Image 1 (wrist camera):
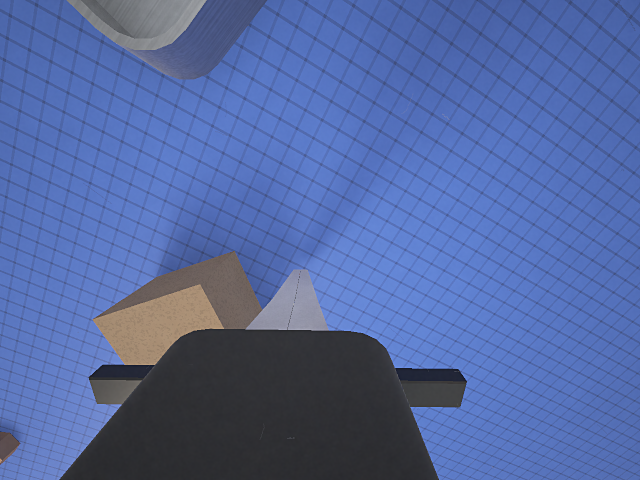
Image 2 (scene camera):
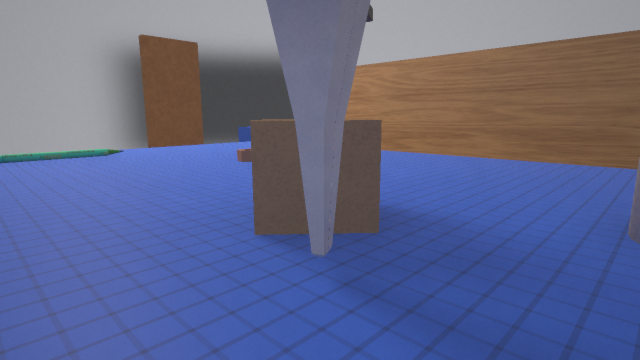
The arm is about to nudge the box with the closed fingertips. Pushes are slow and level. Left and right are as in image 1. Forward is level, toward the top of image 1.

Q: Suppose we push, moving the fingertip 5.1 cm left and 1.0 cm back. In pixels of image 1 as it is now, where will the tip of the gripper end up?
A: [230, 284]

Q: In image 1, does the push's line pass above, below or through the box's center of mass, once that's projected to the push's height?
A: Above it

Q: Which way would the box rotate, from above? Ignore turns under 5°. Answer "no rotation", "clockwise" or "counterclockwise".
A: counterclockwise

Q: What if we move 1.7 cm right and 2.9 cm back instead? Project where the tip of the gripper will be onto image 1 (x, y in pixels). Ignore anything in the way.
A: [324, 307]

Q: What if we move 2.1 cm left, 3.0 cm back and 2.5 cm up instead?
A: [267, 329]
